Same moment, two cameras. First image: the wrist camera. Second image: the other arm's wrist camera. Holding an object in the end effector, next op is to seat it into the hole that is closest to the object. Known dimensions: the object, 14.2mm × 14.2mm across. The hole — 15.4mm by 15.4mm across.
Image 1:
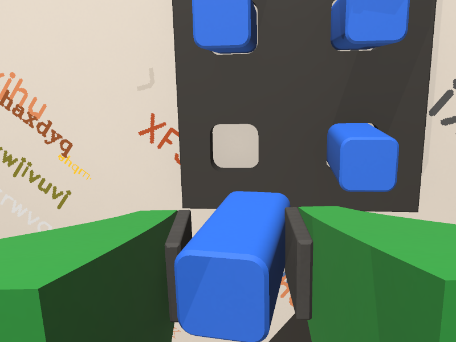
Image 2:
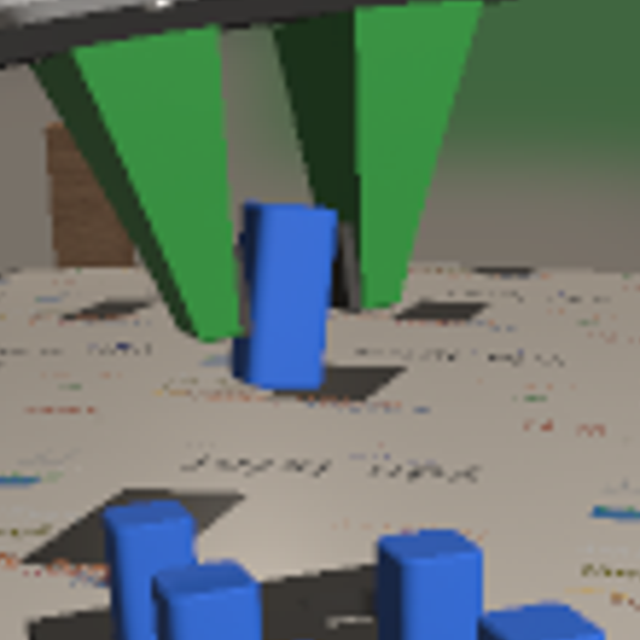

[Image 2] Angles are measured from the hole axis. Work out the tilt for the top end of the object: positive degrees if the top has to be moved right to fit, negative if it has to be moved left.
-6.9°
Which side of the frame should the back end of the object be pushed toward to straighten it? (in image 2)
Left
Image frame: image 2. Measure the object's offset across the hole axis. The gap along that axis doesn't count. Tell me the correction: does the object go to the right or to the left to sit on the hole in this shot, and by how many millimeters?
To the right, 12 millimeters
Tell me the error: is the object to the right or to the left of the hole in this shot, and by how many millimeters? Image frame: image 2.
To the left, 12 millimeters
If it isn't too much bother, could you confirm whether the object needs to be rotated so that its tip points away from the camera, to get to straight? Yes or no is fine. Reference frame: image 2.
Yes
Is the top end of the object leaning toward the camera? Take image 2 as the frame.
No
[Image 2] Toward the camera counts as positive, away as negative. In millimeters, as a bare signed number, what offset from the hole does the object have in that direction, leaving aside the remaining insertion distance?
-5
